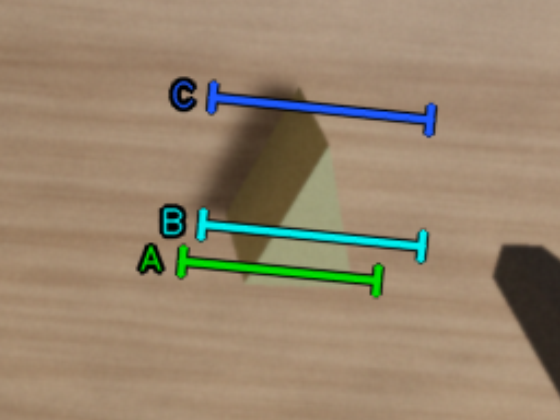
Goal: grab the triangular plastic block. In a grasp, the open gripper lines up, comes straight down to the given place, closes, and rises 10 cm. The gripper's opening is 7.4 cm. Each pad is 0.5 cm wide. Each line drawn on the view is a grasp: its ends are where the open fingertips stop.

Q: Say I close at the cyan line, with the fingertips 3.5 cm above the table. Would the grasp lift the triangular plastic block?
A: No
